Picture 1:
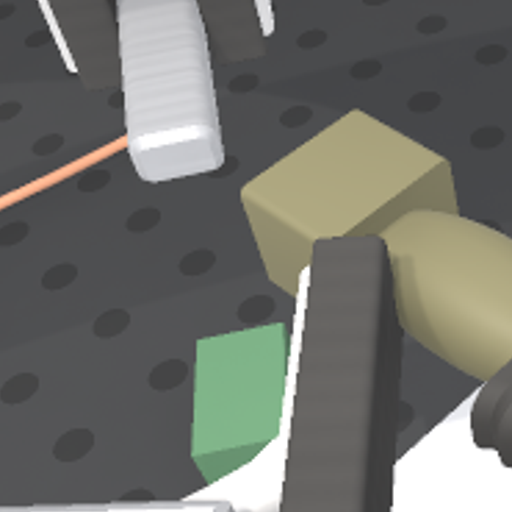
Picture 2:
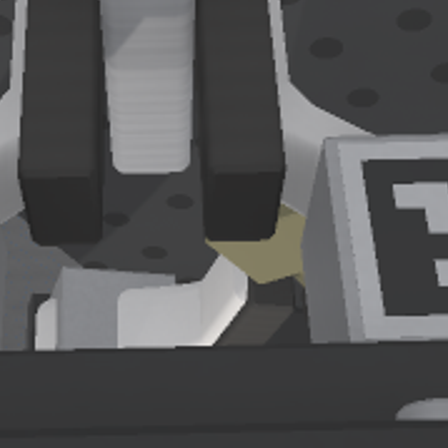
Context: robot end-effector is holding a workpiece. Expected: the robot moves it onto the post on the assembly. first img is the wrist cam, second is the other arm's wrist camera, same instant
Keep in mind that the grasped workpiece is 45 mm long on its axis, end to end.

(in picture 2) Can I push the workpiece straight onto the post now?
Not yet. Tilt the workpiece's rear end 33° left, pivoting on its leading end. Shift the workpiece 12.1 mm left and 1.7 mm towards the camera. Then slide it straight on.

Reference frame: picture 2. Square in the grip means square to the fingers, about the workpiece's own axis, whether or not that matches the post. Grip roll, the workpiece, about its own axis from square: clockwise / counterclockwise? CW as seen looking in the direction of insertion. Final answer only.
Counterclockwise
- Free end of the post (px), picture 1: (177,159)
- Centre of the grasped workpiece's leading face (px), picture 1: (313,195)
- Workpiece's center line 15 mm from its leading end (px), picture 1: (421,263)
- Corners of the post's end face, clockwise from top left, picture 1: (136,150), (206,136), (217,168), (149,182)
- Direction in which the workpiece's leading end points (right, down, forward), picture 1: [-0.74, -0.47, 0.49]
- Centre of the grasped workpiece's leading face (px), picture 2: (255,182)
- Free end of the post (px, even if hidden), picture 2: (151,152)
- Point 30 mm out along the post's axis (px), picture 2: (154,264)
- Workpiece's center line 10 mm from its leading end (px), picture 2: (295,217)
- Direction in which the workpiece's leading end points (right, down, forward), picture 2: [-0.56, -0.54, -0.63]
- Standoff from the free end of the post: 8.4 mm
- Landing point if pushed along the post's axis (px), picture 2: (259,146)
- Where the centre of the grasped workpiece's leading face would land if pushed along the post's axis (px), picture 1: (301,137)

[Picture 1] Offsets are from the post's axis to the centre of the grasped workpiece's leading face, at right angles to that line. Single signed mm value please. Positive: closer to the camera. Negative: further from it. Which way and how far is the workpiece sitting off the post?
0.9

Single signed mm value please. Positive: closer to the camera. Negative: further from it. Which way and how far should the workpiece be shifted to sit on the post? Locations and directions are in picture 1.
-0.9
